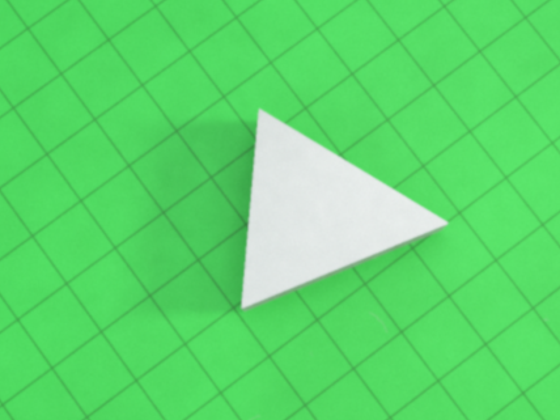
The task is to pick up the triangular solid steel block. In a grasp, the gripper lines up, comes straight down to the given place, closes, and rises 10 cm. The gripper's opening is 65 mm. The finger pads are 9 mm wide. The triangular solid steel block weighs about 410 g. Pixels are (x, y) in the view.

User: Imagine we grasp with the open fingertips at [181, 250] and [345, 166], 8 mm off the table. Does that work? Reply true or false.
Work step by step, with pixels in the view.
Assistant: Way in: a finger hits the triangular solid steel block at [350, 169].
Answer: false
